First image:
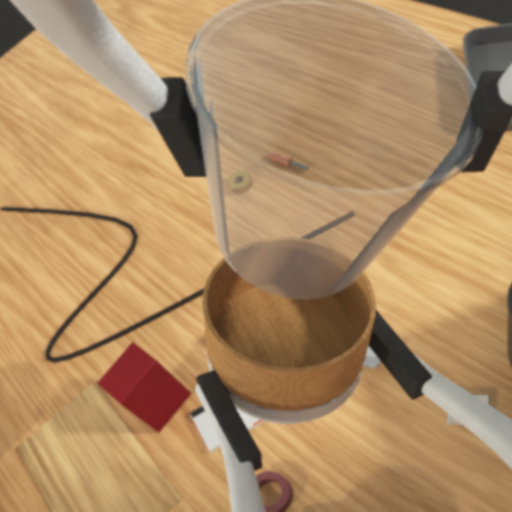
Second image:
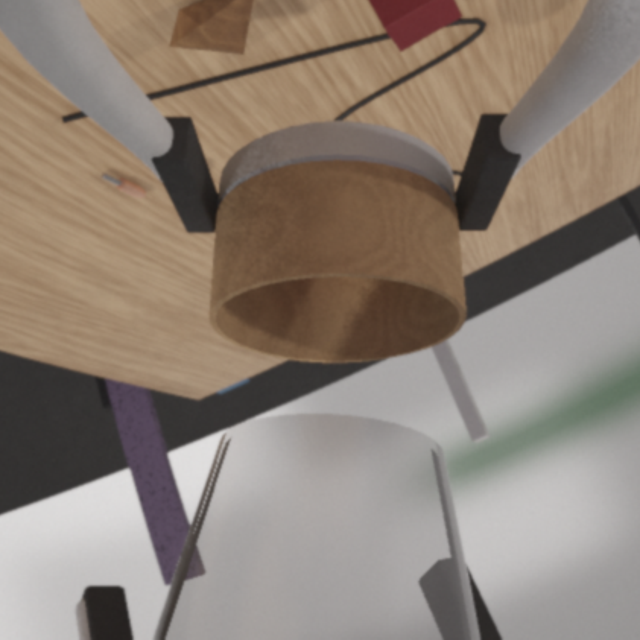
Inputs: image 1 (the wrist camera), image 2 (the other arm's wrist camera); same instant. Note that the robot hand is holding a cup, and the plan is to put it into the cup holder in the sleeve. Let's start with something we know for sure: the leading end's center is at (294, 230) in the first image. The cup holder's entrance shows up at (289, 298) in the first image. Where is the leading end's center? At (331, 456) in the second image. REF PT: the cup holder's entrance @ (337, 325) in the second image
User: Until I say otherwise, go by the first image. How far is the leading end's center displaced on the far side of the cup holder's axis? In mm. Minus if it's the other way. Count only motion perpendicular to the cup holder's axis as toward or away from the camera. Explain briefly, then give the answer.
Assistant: The first image: leading end at (294, 230), cup holder at (289, 298)
The second image: leading end at (331, 456), cup holder at (337, 325)
Let g be the gap along the axis, d the offset away from the first image's camera, and s the offset to the right in the first image
s ≈ 0.1 mm
In the first image it looks 18.8 mm out along the axis: 0.62 g + 0.78 d = 18.8
In the second image it looks 26.0 mm out along the axis: 0.94 g + 0.3 d - 0.17 s = 26.0
Solving: g = 26.8 mm, d = 2.8 mm
=> +2.8

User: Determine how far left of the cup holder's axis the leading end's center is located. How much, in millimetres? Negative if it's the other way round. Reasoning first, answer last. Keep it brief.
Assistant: Leading end at (294, 230), cup holder at (289, 298)
Gap along the axis ≈ 26.8 mm
Pushed straight in, it lands at (290, 292)
Its miss has a component of 0.4 px right
Scale that way ≈ 3.31 px/mm
Offset = 0.4 / 3.31 = 0.1 mm
=> -0.1

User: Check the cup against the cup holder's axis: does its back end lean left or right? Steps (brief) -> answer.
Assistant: Leading end at (294, 230)
50 mm back along its center line: (334, 94)
If it were straight, that would be at (305, 74)
The difference has a component of 30.0 px right
At about 4.48 px/mm, that's 30.0 / 4.48 = 6.7 mm
Its back end leans asin(6.7 / 50) = 8° that way, so its leading end points left
=> Right

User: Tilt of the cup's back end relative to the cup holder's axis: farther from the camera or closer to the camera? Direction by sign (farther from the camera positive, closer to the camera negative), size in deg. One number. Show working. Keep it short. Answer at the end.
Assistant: If it were straight, the cup would be seen about 45° from end-on
It's seen about 38° from end-on
Its back end leans 45 - 38 = 7° closer to the camera, so its leading end points farther from the camera
=> -7
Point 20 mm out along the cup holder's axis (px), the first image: (292, 254)
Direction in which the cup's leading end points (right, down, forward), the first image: [-0.20, 0.72, 0.66]
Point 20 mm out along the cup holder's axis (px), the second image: (338, 420)
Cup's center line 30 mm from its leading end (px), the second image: (321, 606)
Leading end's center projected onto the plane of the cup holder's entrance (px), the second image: (331, 328)

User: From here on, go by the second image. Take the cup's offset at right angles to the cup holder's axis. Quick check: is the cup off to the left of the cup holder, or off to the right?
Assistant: It's off to the left.

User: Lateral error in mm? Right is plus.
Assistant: -1.4 mm
